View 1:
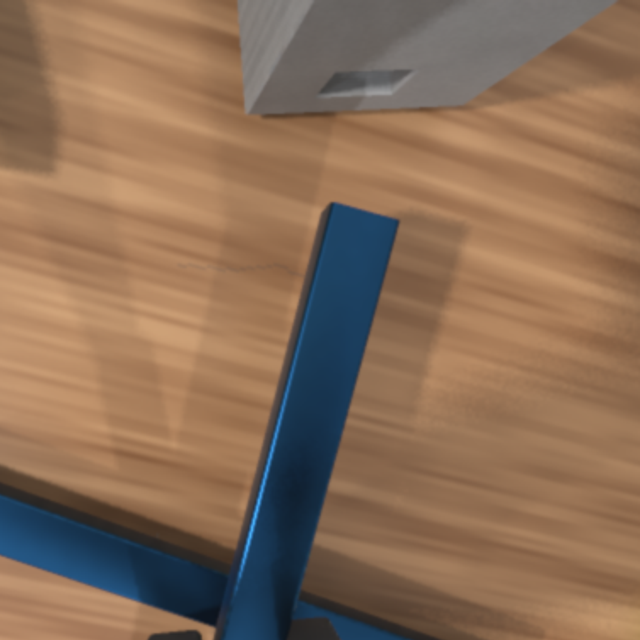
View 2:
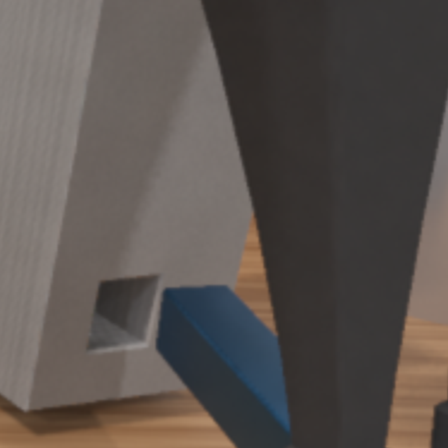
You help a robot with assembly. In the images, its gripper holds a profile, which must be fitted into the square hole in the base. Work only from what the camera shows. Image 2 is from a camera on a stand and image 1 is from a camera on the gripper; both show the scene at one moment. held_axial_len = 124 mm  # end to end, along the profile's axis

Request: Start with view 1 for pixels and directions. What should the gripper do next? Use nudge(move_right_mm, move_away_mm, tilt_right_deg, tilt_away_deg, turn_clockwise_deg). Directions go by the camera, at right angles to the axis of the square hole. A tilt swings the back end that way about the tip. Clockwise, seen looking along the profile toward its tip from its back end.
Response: nudge(1.7, 8.2, 18, 5, 5)
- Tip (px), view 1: (359, 216)
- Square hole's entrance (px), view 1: (365, 84)
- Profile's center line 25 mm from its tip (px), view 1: (314, 388)
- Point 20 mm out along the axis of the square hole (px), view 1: (371, 226)
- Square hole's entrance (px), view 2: (124, 314)
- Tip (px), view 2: (191, 318)
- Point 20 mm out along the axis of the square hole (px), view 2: (206, 364)
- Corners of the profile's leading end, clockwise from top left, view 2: (162, 287), (229, 284), (220, 348), (154, 351)
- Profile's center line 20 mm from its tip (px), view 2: (242, 375)
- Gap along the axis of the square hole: 19 mm
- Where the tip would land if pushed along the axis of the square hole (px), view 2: (112, 271)
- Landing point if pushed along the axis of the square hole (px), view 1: (353, 69)
